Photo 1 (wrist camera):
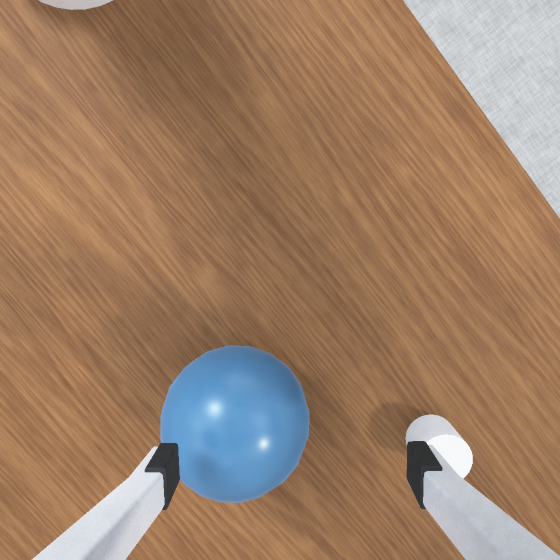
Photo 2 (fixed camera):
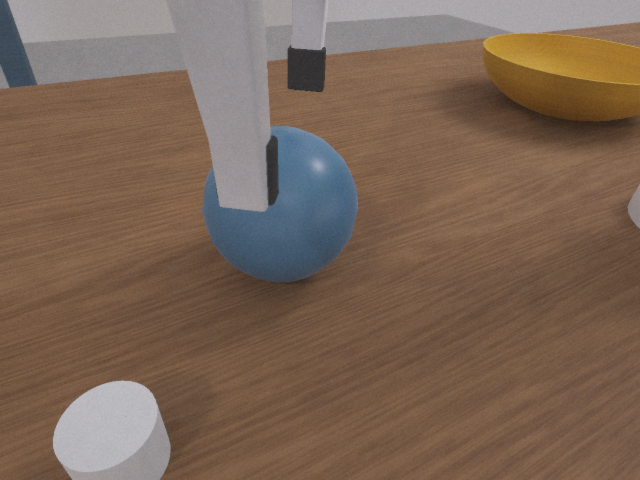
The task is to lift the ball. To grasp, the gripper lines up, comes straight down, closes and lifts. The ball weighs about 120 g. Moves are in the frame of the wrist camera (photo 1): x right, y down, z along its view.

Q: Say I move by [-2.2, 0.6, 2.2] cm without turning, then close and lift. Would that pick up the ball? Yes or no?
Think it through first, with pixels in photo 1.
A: Open fingertips: [140, 452] and [338, 451]
Their height above the table: 6.5 cm
Way in: clear.
The fingers overlap it by 0.7 cm from their tips.
They meet a corner or a slope.
That's too steep for friction to hold.
Answer: No
